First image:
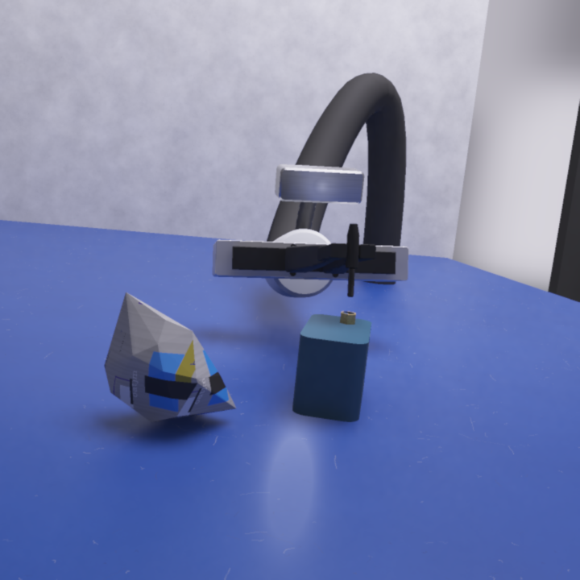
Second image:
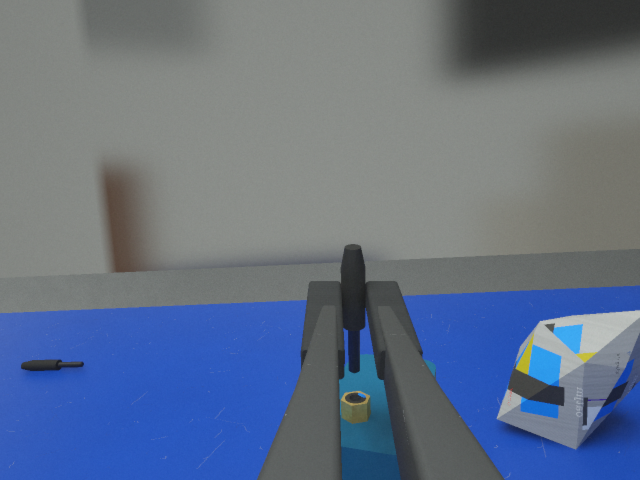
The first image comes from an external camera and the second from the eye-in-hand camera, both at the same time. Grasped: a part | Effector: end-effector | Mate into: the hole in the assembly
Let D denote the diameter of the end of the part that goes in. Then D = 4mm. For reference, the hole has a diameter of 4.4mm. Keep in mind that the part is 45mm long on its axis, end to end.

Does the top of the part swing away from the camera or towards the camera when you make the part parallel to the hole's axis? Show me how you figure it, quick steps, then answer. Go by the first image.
If it were straight, the part would be seen about 81° from end-on
It's seen about 92° from end-on
Its top leans 92 - 81 = 11° away from the camera, so its tip points towards the camera
=> towards

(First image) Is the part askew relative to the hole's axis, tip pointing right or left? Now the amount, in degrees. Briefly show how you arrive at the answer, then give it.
Tip at (350, 297)
30 mm back along its center line: (352, 248)
If it were straight, that would be at (356, 248)
The difference has a component of 3.5 px left
At about 1.64 px/mm, that's 3.5 / 1.64 = 2.1 mm
Its top leans asin(2.1 / 30) = 4° that way, so its tip points right
=> 4° right

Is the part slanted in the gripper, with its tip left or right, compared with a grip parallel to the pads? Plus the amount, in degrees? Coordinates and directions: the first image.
2° left

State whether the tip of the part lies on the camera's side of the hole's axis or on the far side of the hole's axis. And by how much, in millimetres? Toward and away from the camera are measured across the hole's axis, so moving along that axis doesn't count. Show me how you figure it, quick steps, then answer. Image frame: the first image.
The first image: tip at (350, 297), hole at (348, 312)
The second image: tip at (354, 370), hole at (355, 397)
Let g be the gap along the axis, d the offset away from the first image's camera, and s the offset to the right in the first image
s ≈ 0.0 mm
In the first image it looks 9.7 mm out along the axis: 0.98 g + 0.19 d = 9.7
In the second image it looks 8.7 mm out along the axis: 0.88 g - 0.46 d + 0.11 s = 8.7
Solving: g = 9.9 mm, d = 0.0 mm
=> 0.0 mm
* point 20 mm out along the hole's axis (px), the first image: (352, 281)
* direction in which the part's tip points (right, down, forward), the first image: [-0.05, 1.00, -0.04]
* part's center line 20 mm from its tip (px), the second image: (353, 319)
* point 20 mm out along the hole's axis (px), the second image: (353, 342)
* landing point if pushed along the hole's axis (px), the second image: (355, 398)
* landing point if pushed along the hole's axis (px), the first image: (348, 312)
